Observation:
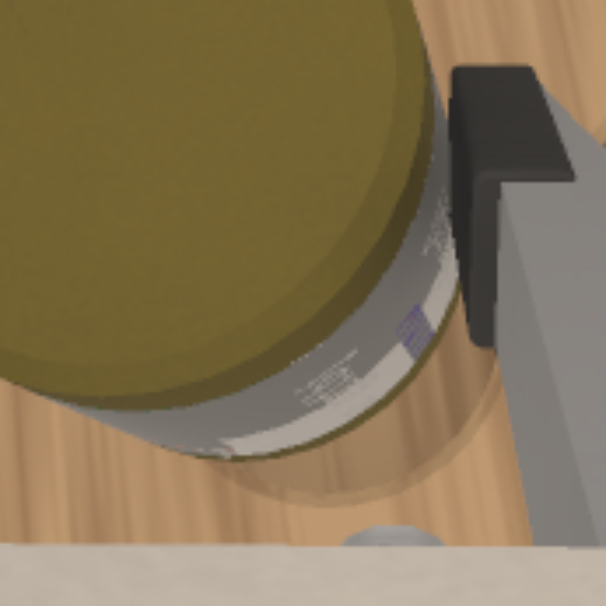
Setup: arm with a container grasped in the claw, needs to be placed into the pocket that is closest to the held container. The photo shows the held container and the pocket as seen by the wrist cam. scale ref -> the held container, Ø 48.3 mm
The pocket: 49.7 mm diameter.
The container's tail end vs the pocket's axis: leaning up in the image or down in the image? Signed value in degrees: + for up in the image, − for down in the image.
0

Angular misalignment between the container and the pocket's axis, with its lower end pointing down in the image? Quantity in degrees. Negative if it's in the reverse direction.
0
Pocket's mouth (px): x=327, y=312

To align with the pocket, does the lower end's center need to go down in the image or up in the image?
Up

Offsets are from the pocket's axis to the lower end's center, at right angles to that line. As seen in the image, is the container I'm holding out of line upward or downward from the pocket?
downward
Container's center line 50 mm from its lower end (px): x=125, y=90

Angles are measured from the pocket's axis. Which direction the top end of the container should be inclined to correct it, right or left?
It should be inclined to the right.

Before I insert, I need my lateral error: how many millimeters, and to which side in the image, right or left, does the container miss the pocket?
5 mm, left

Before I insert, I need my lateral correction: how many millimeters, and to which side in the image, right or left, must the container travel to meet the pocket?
5 mm, right
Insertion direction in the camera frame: [0.05, 0.36, 0.93]
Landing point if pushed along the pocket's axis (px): x=293, y=327
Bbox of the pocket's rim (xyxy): [156, 146, 500, 492]
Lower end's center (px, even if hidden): x=250, y=235
